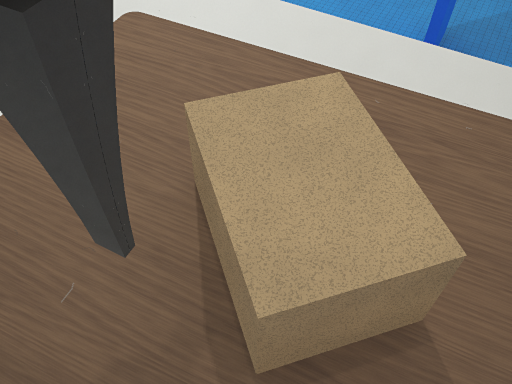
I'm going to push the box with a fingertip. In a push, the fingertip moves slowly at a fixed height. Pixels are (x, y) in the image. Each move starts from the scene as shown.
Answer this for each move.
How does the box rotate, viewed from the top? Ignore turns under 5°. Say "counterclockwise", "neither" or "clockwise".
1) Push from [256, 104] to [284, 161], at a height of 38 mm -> neither
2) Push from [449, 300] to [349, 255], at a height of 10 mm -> clockwise
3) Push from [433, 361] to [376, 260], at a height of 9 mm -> counterclockwise
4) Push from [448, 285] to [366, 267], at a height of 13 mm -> clockwise
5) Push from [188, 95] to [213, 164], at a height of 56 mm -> counterclockwise
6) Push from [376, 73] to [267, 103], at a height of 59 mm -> counterclockwise
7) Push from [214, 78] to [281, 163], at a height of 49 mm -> neither
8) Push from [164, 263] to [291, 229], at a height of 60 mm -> counterclockwise
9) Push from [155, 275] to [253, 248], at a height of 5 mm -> neither
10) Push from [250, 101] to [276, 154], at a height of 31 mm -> neither
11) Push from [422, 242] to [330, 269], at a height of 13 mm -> clockwise
